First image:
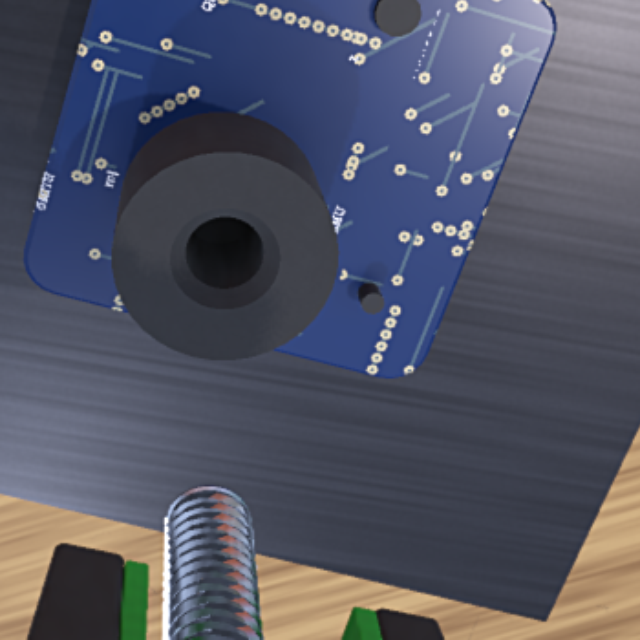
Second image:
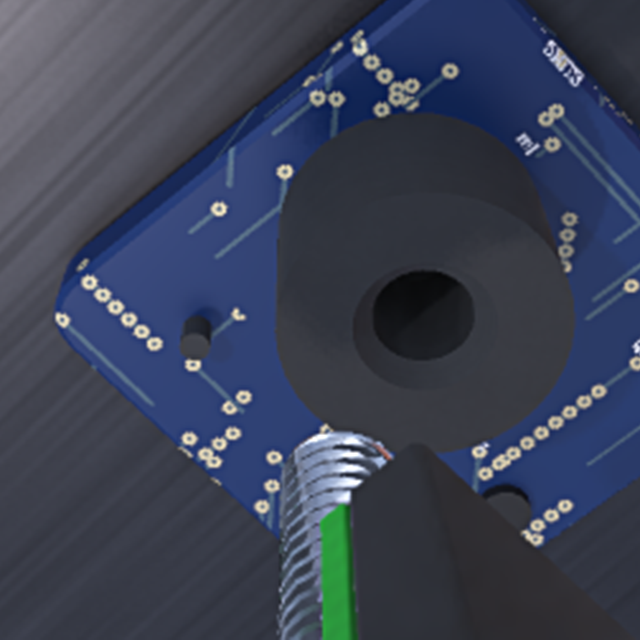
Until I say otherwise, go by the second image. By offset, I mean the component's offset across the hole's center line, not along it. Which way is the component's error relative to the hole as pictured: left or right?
Left
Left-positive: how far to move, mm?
-7.7 mm
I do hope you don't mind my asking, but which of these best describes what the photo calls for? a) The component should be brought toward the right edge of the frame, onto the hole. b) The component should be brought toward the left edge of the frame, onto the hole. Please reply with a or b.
a
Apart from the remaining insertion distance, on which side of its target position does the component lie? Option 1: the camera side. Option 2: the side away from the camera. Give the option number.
1
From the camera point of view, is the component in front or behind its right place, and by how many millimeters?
In front, 9.6 mm
